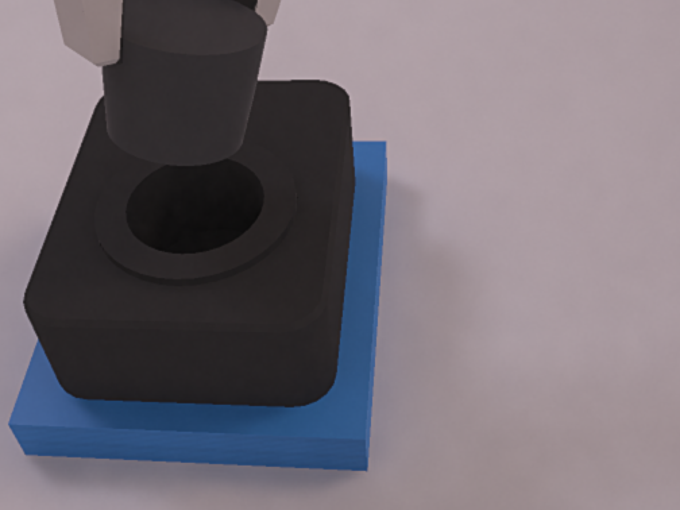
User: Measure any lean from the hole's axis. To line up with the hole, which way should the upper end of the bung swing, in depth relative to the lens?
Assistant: Toward the lens

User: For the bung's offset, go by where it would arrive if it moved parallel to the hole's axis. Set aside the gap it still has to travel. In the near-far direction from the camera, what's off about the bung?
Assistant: It's too far from the camera.

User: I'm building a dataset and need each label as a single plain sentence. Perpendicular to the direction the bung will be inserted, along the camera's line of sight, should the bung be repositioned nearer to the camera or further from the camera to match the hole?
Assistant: It should be repositioned nearer to the camera.

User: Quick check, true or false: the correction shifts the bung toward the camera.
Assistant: True

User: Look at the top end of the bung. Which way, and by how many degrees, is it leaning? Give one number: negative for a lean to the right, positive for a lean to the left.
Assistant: -16°
